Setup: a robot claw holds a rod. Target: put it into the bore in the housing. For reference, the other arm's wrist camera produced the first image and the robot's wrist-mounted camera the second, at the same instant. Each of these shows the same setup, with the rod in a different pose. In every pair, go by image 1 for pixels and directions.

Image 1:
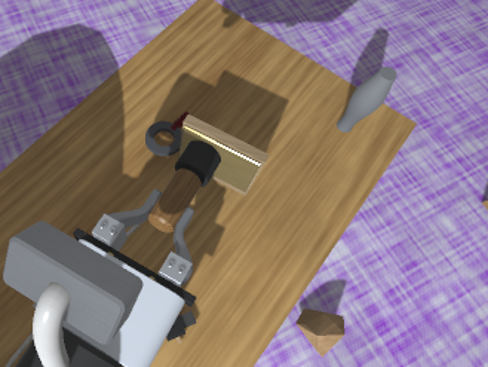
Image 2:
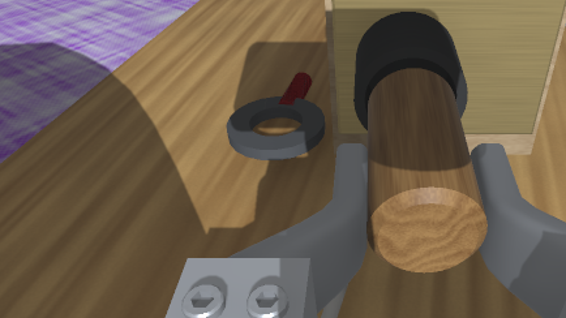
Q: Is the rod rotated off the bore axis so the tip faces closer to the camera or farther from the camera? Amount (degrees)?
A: 0°

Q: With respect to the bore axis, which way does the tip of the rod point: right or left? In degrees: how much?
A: 0°

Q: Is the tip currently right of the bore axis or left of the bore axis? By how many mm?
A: 0 mm

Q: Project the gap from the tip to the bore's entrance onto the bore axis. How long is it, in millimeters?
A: 2 mm

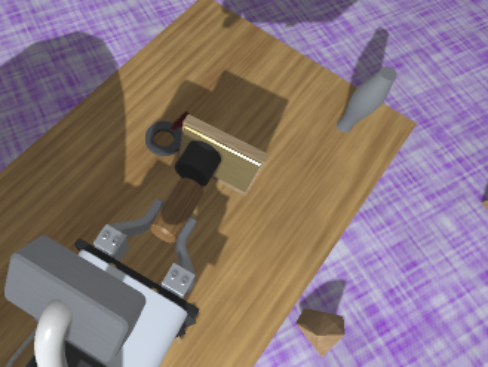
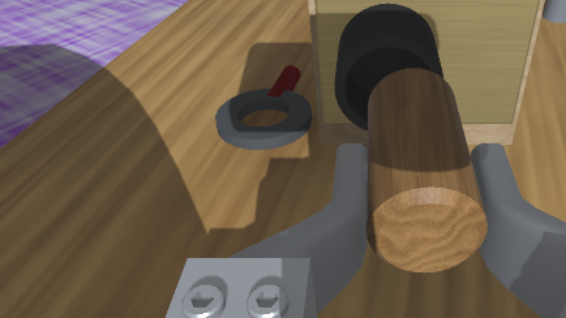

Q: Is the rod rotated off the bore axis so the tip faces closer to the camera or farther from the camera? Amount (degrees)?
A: 0°

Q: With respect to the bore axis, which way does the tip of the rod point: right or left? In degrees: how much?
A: 0°

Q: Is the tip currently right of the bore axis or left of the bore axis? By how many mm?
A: Right, 5 mm

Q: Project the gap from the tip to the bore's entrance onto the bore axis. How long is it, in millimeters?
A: 8 mm

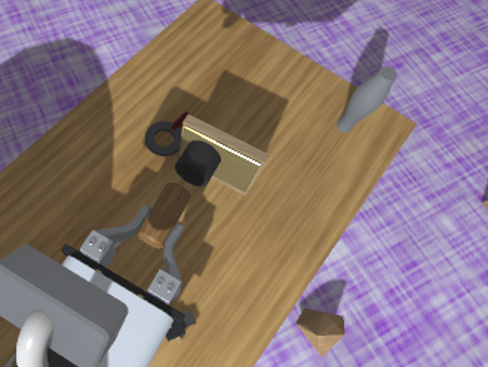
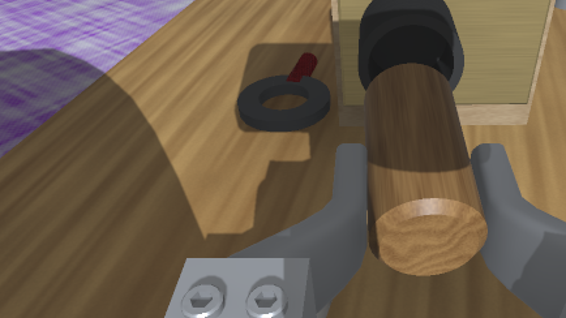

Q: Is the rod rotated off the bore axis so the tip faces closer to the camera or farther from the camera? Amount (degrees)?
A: Closer, 4°

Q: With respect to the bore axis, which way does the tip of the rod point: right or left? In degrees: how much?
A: Left, 2°

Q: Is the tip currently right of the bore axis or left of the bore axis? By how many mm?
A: Left, 2 mm

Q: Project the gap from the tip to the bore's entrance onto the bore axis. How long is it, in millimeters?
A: 16 mm

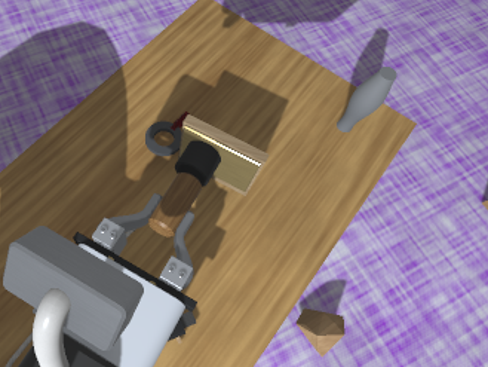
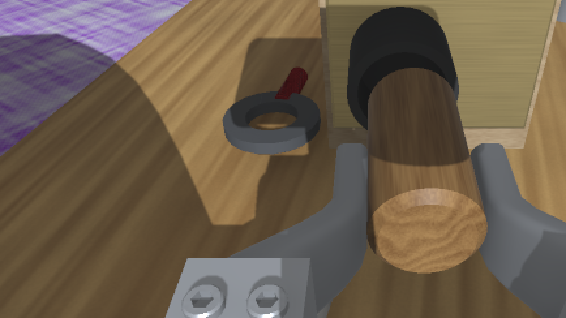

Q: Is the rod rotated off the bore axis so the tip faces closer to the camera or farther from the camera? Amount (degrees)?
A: 0°

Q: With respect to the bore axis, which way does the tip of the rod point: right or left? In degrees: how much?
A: 0°

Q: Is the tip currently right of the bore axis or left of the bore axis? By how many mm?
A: Right, 2 mm

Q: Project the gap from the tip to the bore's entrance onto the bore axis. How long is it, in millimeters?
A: 5 mm
